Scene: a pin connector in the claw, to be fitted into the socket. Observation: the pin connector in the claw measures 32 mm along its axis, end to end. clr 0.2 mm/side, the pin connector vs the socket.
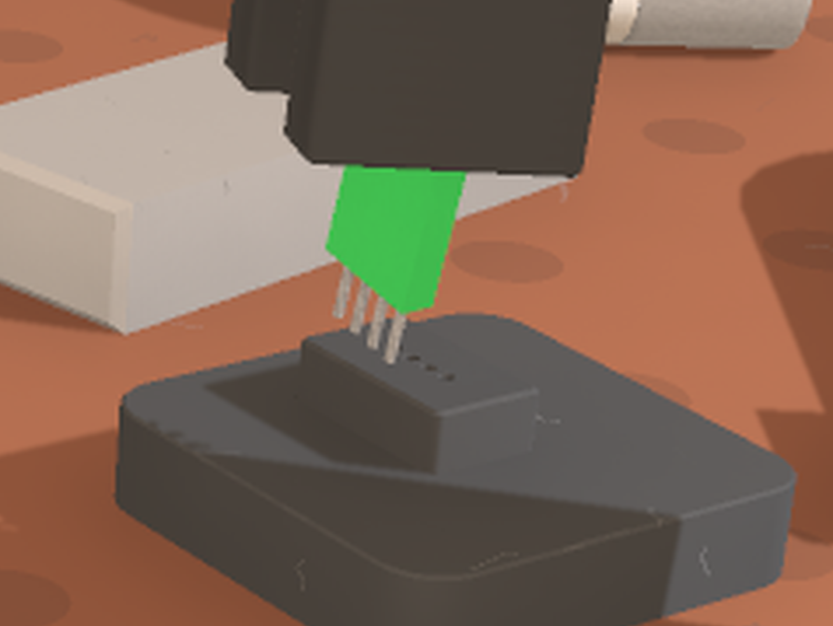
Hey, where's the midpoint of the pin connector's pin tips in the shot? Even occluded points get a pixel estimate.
(363, 337)
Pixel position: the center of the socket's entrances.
(419, 362)
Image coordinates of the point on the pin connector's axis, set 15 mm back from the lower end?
(399, 193)
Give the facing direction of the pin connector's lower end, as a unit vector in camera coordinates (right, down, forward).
[-0.21, 0.76, 0.61]
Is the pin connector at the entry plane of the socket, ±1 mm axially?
no
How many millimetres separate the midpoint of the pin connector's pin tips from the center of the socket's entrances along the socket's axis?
5 mm
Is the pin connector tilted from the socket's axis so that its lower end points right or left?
left
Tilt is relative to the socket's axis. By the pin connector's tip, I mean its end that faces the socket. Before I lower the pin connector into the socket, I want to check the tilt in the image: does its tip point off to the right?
No
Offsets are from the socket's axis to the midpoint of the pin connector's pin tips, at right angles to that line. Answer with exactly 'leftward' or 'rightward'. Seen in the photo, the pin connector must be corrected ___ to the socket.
rightward
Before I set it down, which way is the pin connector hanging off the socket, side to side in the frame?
Left
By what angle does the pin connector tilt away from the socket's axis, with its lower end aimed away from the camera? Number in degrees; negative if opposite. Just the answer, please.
+9
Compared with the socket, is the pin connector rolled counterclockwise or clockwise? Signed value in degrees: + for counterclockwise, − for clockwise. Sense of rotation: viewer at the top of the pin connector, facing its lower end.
0
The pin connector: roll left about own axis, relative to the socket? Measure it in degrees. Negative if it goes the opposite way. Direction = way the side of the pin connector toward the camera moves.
0
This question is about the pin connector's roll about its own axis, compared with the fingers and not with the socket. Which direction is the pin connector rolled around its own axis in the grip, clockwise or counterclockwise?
counterclockwise
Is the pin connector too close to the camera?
Yes.
